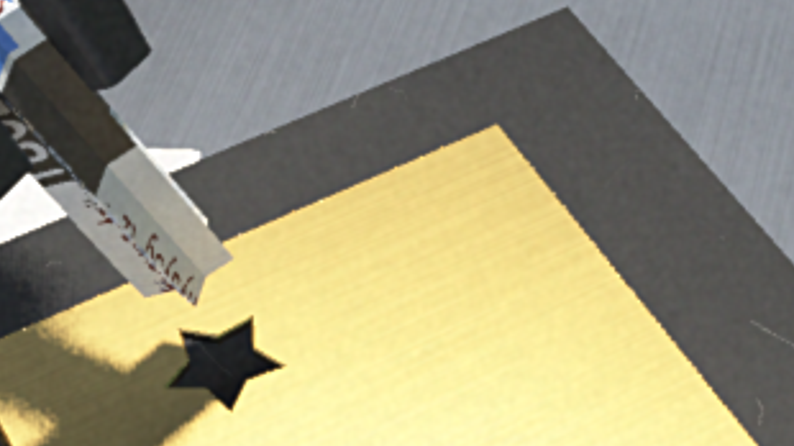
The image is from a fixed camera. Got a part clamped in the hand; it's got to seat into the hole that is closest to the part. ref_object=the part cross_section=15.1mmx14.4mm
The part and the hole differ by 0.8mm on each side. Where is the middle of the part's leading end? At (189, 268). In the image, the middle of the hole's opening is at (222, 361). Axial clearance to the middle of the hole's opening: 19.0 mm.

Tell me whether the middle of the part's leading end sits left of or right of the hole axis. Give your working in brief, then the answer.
Tip at (189, 268), hole at (222, 361)
Gap along the axis ≈ 19.0 mm
Pushed straight in, it lands at (201, 348)
Its miss has a component of 19.4 px left
Scale that way ≈ 6.48 px/mm
Offset = 19.4 / 6.48 = 3.0 mm
=> Left
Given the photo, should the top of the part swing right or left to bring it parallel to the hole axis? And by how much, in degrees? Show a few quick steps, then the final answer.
Tip at (189, 268)
50 mm back along its center line: (35, 95)
If it were straight, that would be at (154, 30)
The difference has a component of 126.1 px left
At about 7.33 px/mm, that's 126.1 / 7.33 = 17.2 mm
Its top leans asin(17.2 / 50) = 20° that way, so its tip points right
=> Right, 20°
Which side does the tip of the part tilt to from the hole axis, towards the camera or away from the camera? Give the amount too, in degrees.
Away, 7°
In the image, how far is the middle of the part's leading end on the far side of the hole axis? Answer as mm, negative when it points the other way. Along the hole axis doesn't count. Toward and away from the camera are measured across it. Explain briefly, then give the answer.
Tip at (189, 268), hole at (222, 361)
Gap along the axis ≈ 19.0 mm
Pushed straight in, it lands at (201, 348)
Its miss has a component of 16.3 px away from the camera
Scale that way ≈ 4.99 px/mm
Offset = 16.3 / 4.99 = 3.3 mm
=> +3.3
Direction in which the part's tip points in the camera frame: [0.33, 0.58, 0.75]
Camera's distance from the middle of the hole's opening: 42.0 cm
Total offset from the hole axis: 4.4 mm
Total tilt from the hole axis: 21°
